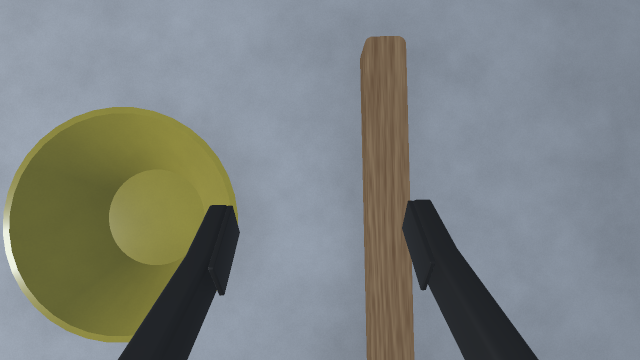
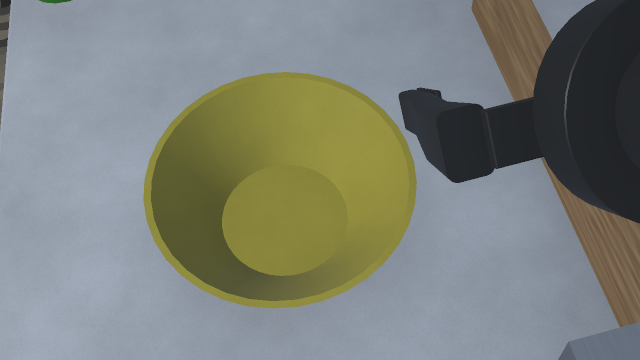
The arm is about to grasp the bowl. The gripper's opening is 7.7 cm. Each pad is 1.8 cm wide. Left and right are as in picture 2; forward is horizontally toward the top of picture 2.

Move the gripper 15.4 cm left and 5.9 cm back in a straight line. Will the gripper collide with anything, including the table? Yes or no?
No
